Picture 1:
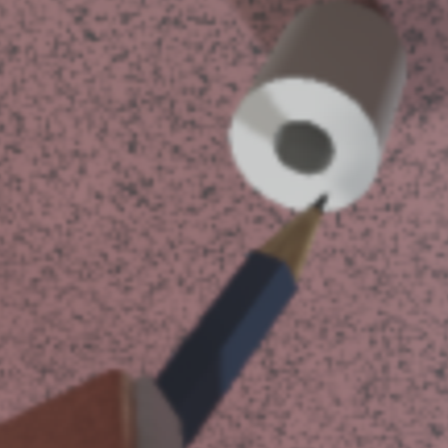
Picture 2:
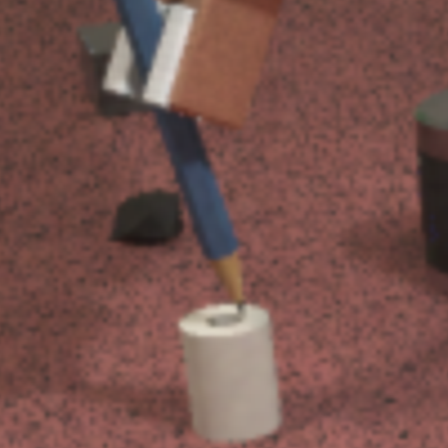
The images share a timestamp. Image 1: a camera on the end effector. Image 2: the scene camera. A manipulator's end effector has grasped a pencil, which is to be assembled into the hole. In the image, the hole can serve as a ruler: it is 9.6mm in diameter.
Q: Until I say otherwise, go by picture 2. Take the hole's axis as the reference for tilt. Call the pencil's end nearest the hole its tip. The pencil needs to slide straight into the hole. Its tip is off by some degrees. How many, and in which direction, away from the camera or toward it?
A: 7 degrees, away from the camera.
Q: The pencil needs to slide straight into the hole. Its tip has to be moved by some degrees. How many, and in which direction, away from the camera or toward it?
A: 7 degrees, toward the camera.
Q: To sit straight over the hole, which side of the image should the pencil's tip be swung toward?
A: Left
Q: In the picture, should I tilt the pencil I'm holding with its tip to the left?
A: Yes
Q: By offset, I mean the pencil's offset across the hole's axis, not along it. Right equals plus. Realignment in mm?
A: -4.8 mm
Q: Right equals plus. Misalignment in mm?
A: 4.8 mm
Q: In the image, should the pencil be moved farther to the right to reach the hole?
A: No
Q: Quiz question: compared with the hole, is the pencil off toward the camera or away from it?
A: Toward it
